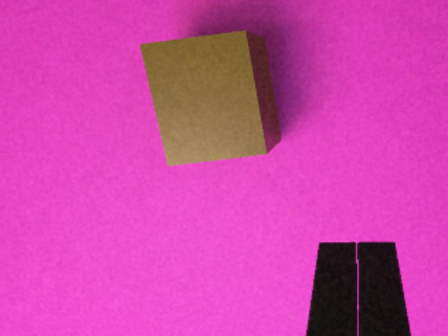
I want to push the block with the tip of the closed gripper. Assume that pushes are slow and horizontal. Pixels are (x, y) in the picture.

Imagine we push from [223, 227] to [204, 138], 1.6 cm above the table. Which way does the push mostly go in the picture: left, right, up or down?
up

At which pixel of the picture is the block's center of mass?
[219, 98]

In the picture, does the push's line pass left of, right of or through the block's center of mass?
Left of it

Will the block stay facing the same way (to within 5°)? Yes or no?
No
